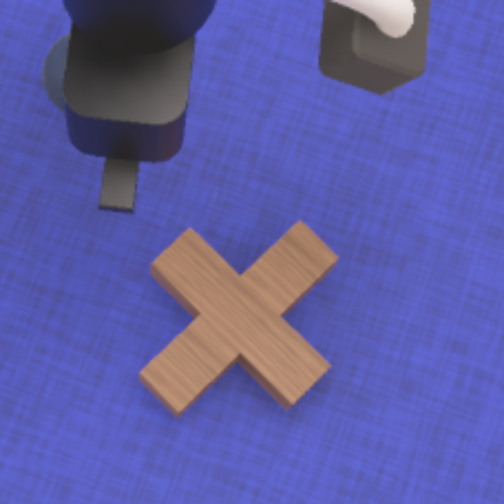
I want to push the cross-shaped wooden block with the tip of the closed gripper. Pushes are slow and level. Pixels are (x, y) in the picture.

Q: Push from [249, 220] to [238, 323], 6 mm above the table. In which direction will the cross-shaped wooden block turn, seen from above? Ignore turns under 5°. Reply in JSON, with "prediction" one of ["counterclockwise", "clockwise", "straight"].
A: {"prediction": "straight"}

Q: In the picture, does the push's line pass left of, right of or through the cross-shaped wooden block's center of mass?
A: Through it

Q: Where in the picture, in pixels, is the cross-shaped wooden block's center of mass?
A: [238, 319]

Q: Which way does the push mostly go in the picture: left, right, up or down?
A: down
